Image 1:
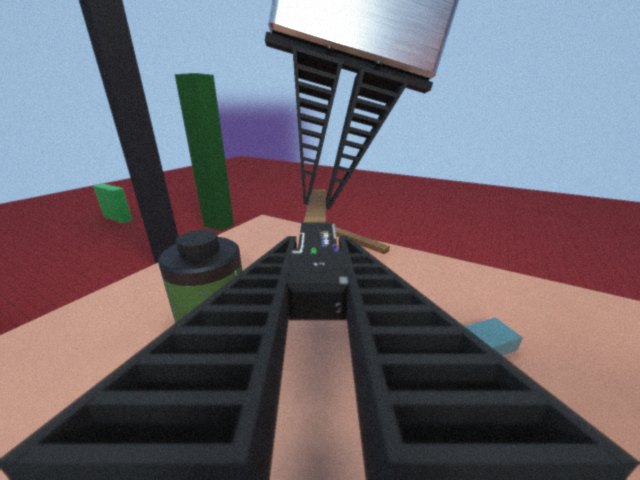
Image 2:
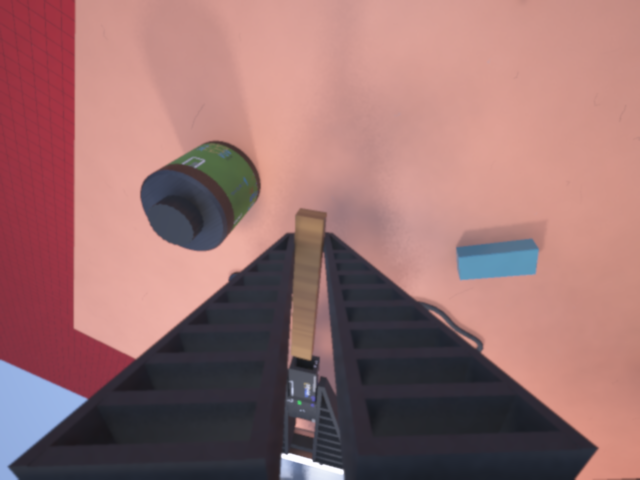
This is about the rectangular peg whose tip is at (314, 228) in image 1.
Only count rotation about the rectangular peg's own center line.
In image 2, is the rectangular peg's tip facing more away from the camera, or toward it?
away
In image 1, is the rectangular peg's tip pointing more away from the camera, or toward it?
toward
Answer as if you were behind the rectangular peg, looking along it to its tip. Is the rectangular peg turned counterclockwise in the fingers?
no
